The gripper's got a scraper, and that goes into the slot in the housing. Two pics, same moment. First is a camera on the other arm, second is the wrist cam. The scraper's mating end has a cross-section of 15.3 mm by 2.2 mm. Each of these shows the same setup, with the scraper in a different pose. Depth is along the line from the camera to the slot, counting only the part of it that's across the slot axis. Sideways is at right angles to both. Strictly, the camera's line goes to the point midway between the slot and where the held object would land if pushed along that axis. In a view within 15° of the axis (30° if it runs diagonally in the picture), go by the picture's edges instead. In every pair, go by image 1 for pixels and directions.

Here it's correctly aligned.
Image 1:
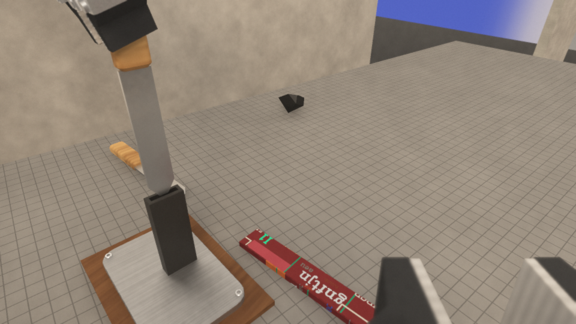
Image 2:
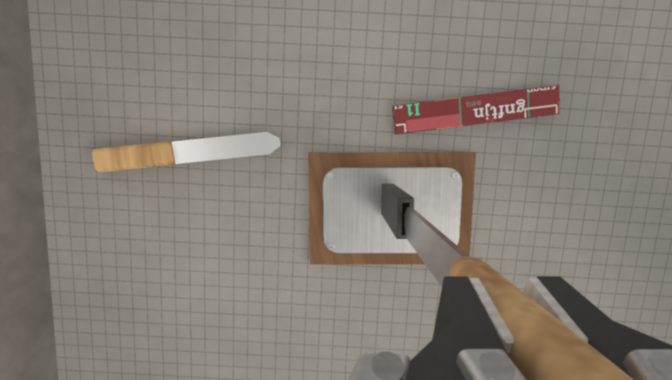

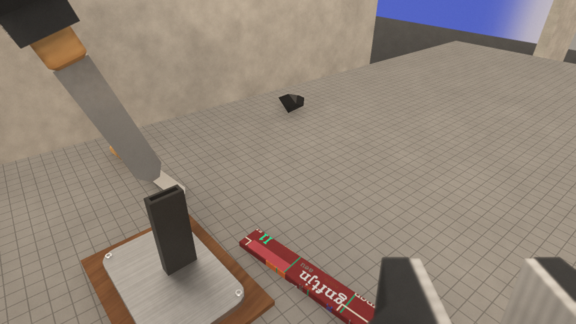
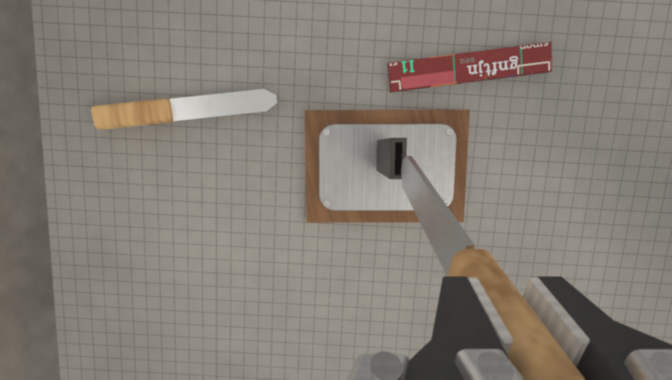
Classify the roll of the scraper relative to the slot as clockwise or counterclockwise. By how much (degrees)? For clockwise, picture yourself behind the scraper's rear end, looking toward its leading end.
Clockwise, 2°
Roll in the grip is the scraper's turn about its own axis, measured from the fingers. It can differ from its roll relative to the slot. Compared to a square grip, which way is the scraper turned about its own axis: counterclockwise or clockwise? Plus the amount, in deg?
Clockwise, 2°
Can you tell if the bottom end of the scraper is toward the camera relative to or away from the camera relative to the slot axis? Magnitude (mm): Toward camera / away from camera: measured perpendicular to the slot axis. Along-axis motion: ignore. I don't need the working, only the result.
Toward, 1 mm
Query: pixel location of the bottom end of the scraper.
(155, 179)
